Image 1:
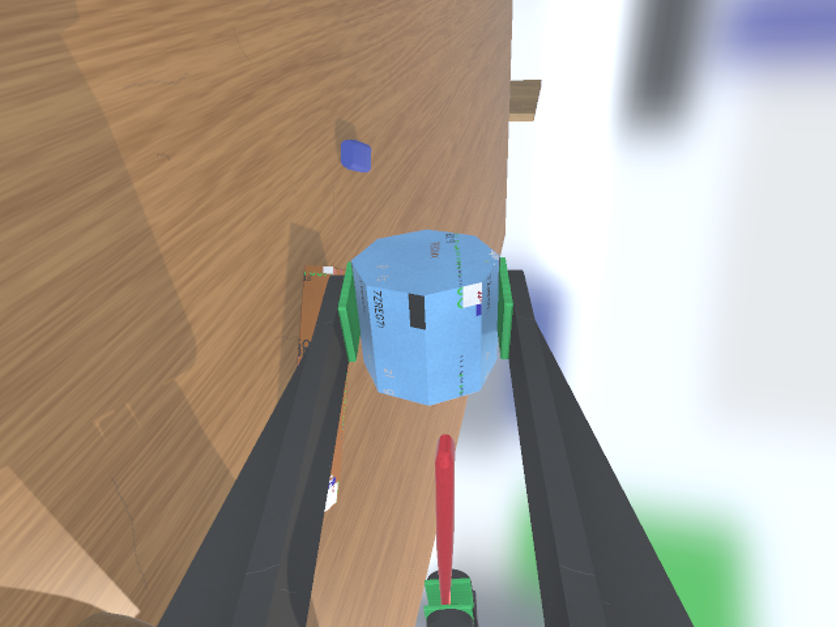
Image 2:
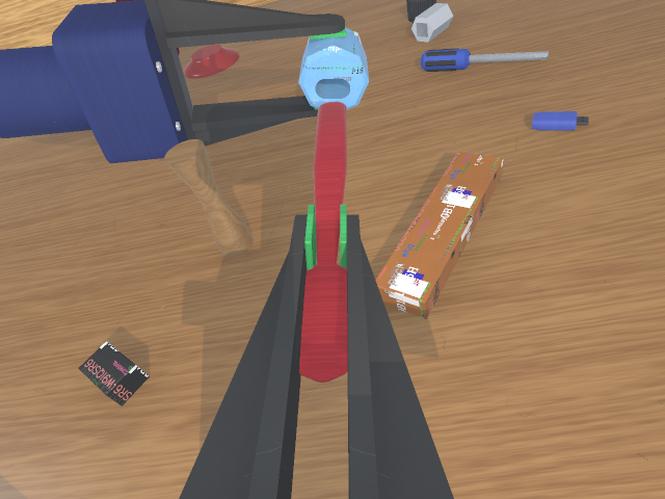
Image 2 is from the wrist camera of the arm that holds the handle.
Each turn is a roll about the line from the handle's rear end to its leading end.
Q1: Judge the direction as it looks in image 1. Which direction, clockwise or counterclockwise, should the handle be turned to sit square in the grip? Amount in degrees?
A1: 4.5° counterclockwise
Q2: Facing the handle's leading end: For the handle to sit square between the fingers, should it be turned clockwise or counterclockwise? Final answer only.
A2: Counterclockwise
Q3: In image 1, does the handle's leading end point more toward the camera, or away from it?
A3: Toward
